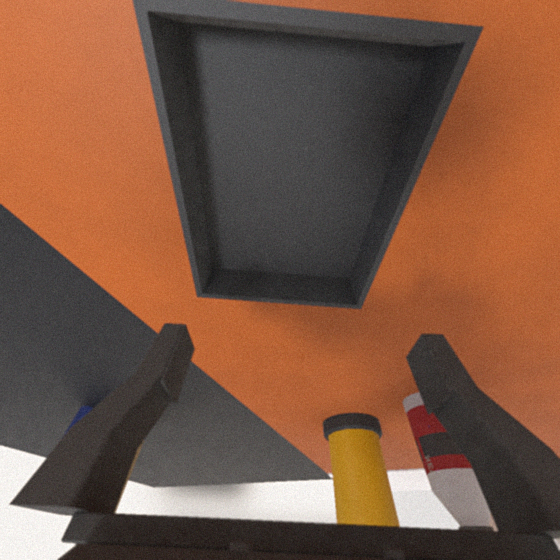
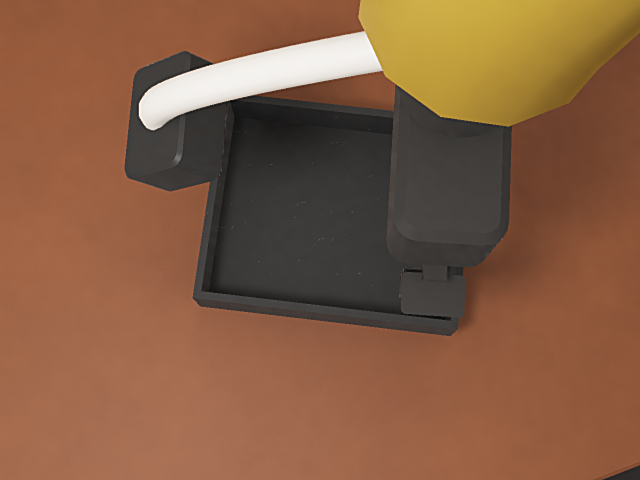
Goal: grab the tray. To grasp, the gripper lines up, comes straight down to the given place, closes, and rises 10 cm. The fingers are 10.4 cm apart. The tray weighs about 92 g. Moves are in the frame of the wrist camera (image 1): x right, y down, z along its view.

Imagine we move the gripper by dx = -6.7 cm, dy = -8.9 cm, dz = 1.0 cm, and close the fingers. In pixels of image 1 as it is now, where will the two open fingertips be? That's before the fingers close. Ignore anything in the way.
(68, 158) and (270, 165)

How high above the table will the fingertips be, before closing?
1.6 cm

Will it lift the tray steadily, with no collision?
Yes.
